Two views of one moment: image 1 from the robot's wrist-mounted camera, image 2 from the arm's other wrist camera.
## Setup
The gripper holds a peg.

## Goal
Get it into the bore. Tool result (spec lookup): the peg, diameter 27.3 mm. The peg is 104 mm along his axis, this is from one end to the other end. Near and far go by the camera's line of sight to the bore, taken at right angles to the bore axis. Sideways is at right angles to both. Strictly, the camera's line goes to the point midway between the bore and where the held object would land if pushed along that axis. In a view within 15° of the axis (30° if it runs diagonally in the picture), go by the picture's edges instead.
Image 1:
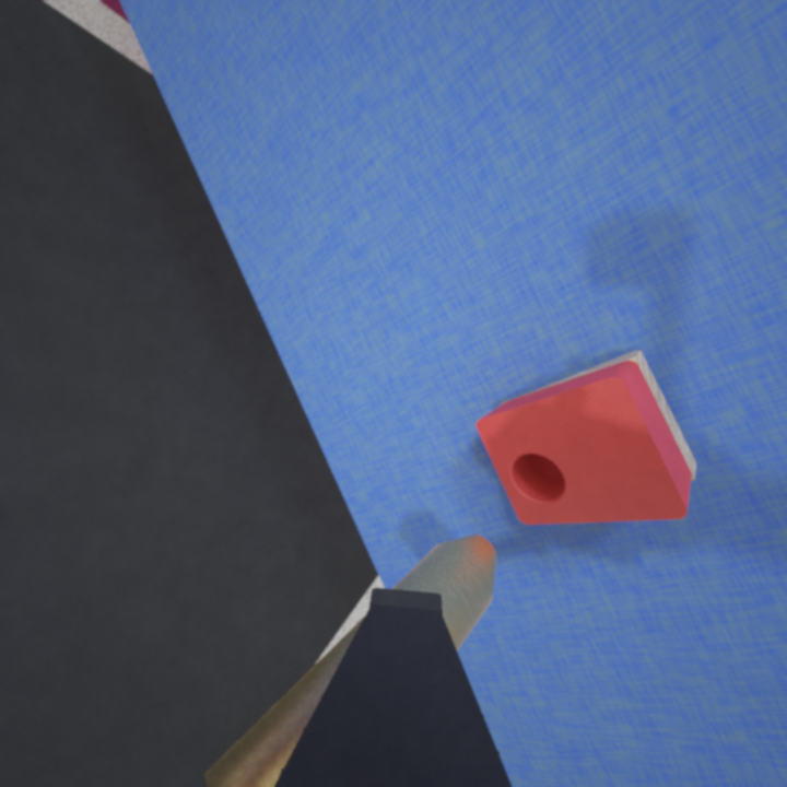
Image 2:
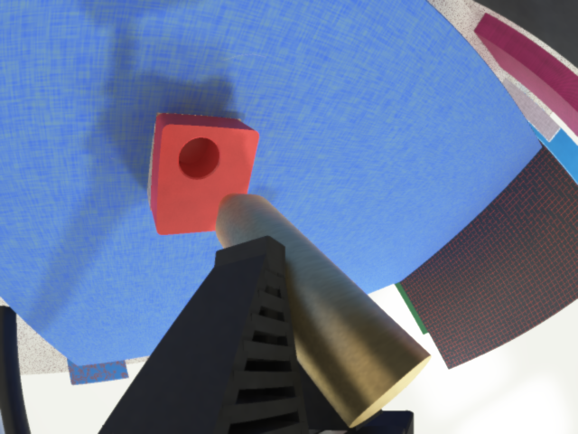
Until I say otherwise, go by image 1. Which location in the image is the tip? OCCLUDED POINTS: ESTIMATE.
(481, 549)
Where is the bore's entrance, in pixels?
(536, 478)
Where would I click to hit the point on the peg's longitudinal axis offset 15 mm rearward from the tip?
(462, 572)
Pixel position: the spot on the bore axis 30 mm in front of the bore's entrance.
(513, 505)
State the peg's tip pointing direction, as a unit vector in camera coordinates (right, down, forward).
[0.69, -0.29, 0.67]
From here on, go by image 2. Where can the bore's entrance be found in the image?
(199, 158)
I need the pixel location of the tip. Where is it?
(231, 206)
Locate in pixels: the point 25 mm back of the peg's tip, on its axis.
(253, 233)
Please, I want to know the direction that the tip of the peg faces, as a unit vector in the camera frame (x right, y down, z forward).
[-0.51, -0.47, 0.72]
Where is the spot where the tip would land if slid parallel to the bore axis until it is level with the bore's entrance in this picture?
(198, 159)
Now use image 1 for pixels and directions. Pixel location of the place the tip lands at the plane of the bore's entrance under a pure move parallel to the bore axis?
(538, 480)
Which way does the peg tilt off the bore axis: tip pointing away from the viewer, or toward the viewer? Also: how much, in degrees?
Toward, 2°
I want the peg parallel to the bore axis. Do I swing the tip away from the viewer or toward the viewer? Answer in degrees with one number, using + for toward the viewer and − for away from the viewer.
-2
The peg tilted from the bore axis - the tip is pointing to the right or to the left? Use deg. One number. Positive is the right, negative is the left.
1
